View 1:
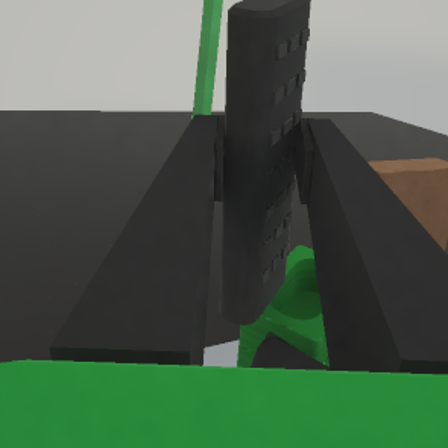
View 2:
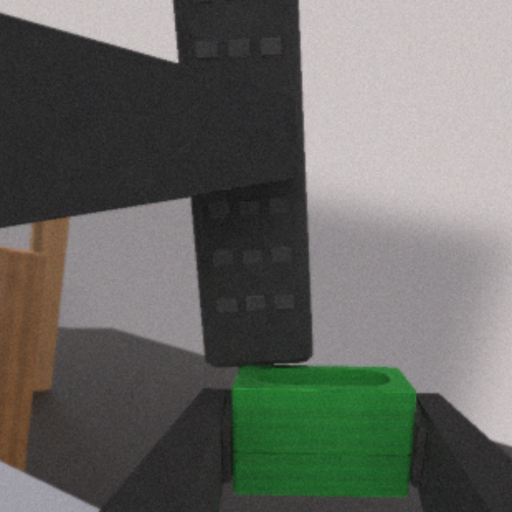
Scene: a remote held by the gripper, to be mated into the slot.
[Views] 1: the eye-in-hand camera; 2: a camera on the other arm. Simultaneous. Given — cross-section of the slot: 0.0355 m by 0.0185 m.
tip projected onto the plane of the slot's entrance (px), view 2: (259, 365)
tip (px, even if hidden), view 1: (253, 296)
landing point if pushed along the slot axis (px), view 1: (253, 298)
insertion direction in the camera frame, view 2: [-0.02, 0.96, 0.27]
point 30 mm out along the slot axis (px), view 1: (318, 212)
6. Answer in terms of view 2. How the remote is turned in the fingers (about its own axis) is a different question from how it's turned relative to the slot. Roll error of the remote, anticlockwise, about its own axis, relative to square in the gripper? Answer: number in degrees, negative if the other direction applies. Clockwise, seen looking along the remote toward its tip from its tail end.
-28
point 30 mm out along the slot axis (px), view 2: (326, 259)
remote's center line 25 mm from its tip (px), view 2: (253, 271)
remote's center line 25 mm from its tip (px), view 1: (257, 235)
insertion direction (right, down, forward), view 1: [-0.07, 0.92, 0.39]
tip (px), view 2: (259, 361)
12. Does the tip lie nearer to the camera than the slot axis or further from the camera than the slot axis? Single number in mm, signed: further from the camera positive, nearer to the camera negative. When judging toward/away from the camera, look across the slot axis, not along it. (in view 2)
12.3
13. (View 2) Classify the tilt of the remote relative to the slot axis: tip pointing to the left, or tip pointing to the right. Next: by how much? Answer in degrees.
4° right
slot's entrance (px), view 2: (322, 376)
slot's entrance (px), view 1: (307, 286)
